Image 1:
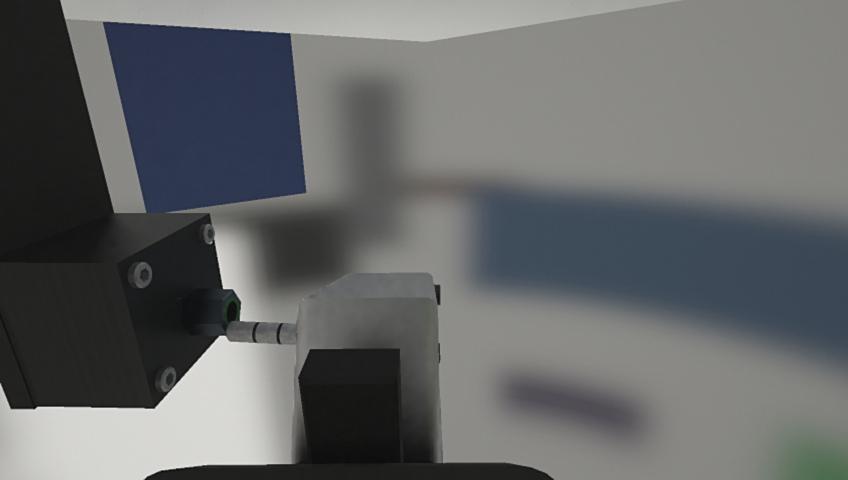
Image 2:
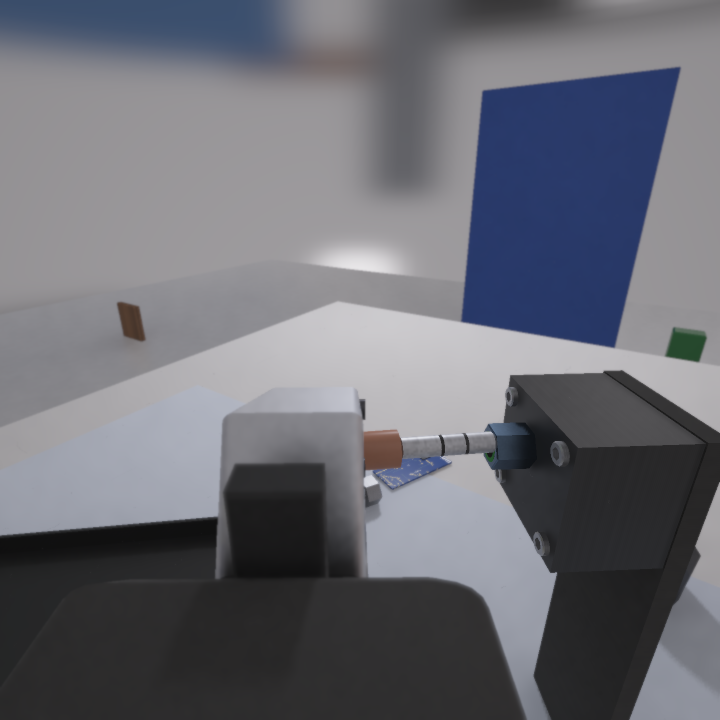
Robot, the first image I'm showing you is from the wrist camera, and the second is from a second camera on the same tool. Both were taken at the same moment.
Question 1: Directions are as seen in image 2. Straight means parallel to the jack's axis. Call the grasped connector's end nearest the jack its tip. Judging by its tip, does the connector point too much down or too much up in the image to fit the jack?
up

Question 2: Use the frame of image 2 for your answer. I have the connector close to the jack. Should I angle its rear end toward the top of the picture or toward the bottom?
Top
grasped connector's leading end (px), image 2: [494, 441]
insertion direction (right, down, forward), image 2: [1.00, -0.02, 0.03]
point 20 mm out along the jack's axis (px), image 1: [295, 312]
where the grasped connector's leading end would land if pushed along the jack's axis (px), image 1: [228, 331]
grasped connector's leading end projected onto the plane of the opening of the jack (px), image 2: [495, 441]

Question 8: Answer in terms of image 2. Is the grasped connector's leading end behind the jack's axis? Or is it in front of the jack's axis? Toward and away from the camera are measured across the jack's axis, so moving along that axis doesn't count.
in front

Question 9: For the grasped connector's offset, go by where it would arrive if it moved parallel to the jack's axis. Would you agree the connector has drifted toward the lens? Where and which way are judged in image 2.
Yes
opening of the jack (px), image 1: [231, 312]

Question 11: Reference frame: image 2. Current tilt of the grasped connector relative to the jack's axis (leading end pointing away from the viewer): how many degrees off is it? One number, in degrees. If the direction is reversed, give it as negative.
+3

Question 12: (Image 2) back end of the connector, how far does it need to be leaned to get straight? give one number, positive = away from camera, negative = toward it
+3°
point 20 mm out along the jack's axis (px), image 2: [426, 448]
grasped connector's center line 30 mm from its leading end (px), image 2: [397, 448]
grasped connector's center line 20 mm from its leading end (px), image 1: [292, 334]
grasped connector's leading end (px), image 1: [229, 331]
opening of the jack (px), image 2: [489, 446]
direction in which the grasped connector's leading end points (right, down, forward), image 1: [-0.99, -0.02, 0.10]

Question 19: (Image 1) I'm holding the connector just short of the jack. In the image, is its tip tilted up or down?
Up

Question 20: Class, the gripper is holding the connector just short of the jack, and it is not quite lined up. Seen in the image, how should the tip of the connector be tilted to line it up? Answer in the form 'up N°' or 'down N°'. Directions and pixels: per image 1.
down 2°
